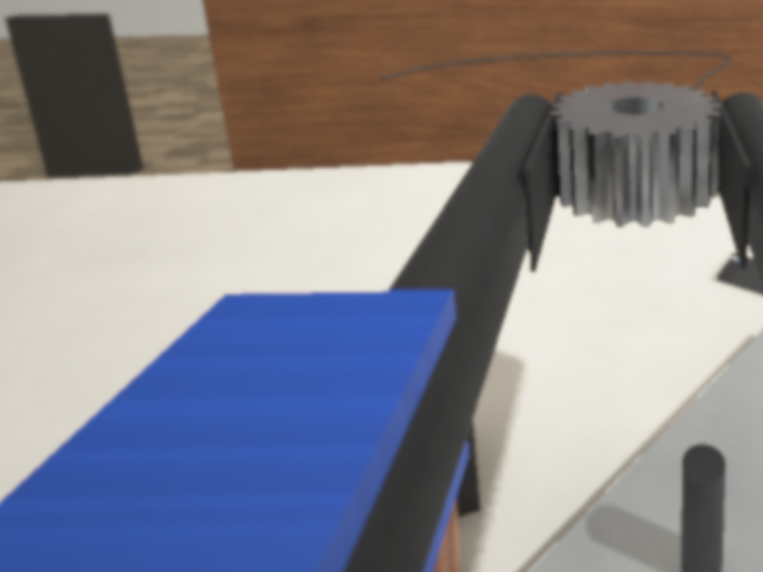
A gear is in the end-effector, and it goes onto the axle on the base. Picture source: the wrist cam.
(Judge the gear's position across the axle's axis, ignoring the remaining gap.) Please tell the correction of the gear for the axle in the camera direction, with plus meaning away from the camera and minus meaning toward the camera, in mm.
-19.7 mm
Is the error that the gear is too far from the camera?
Yes
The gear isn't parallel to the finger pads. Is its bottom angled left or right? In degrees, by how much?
0°
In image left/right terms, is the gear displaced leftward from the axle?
Yes
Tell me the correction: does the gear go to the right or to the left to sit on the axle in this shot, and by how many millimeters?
To the right, 11.6 millimeters
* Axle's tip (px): (704, 462)
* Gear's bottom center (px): (637, 185)
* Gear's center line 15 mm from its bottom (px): (635, 105)
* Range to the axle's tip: 11.6 cm
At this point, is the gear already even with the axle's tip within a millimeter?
No
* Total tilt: 1°
